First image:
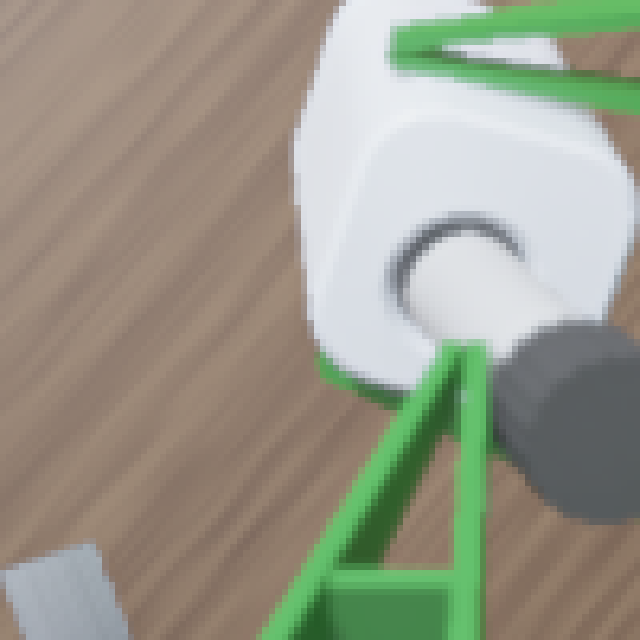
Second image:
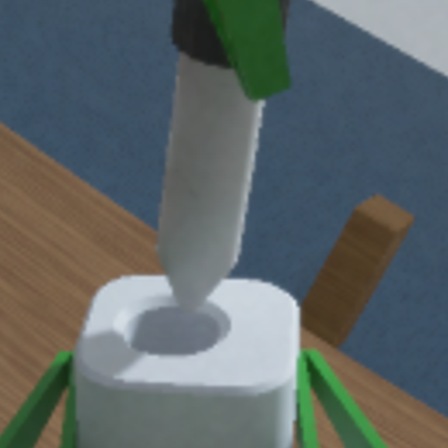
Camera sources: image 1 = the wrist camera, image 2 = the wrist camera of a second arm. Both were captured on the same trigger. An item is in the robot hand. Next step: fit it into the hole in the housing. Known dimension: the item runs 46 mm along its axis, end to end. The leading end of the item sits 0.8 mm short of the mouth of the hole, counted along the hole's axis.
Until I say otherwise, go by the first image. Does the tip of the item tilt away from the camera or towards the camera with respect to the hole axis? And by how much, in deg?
2° away
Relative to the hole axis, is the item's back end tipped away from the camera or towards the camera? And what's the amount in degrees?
2° towards
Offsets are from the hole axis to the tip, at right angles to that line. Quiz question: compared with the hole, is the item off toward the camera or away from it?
Toward it
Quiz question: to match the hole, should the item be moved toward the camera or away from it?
Away from it
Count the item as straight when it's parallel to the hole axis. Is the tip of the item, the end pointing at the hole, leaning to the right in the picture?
No
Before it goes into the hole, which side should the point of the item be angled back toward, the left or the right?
It should be angled back toward the right.
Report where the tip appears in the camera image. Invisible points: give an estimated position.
x=439, y=264
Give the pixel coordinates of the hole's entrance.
x=463, y=287
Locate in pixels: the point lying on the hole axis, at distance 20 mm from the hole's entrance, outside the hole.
x=490, y=377
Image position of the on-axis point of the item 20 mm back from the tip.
x=504, y=331
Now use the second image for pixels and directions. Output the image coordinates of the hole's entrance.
x=172, y=324
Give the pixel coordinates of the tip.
x=188, y=307
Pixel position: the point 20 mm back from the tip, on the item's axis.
x=208, y=171
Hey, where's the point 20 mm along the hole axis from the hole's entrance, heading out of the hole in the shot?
x=172, y=174
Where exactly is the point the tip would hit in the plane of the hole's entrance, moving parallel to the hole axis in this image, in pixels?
x=188, y=312
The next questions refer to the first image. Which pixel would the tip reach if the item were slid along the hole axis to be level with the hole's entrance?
x=438, y=261
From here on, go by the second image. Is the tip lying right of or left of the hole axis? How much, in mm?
2 mm right
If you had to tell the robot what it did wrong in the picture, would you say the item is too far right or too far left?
I'd say it's too far right.
